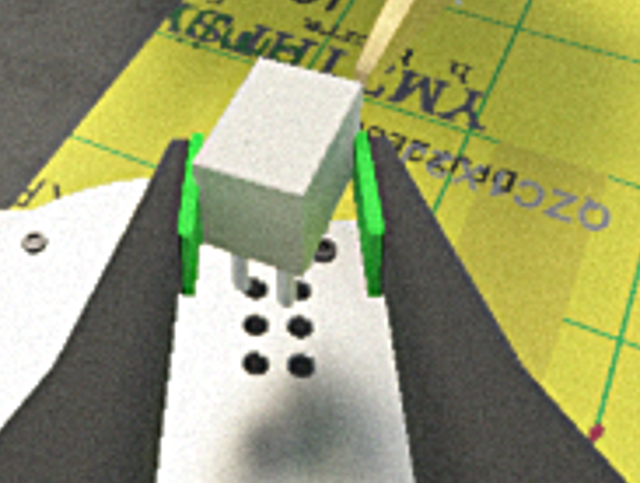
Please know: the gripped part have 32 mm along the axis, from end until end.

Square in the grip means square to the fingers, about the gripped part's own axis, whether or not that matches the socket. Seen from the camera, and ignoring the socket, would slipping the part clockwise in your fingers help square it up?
No
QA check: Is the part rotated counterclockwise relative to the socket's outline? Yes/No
No
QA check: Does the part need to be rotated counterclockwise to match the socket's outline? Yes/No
Yes
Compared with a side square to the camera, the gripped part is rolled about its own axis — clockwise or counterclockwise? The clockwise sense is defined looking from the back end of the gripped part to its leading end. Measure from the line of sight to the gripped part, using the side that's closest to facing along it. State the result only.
Clockwise
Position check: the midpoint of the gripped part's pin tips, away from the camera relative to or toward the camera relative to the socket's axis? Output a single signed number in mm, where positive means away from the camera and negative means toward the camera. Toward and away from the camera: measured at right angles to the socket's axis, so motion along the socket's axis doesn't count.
0
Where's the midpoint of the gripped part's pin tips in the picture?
(282, 256)
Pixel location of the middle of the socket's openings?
(277, 325)
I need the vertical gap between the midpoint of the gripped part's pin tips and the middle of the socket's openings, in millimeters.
20 mm
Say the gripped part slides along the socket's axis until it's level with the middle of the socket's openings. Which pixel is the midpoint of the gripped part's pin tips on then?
(277, 325)
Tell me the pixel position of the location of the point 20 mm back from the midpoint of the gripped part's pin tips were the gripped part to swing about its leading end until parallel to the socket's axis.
(287, 176)
